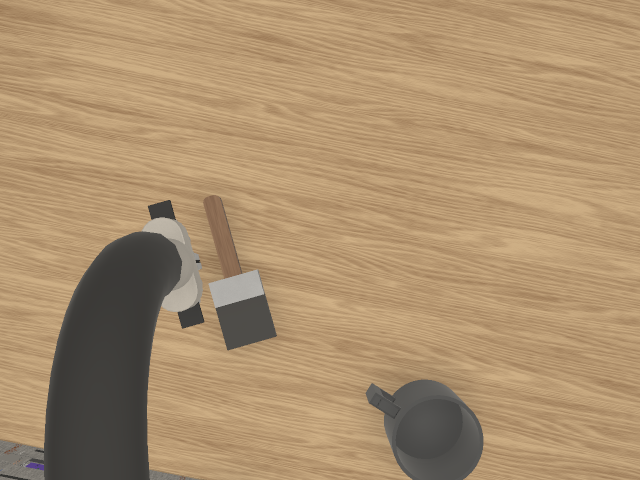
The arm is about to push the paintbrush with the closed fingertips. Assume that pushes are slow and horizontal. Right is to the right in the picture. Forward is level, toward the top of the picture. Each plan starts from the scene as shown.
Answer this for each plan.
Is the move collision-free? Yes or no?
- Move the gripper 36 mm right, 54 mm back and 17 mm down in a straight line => No
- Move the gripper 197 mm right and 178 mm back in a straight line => No
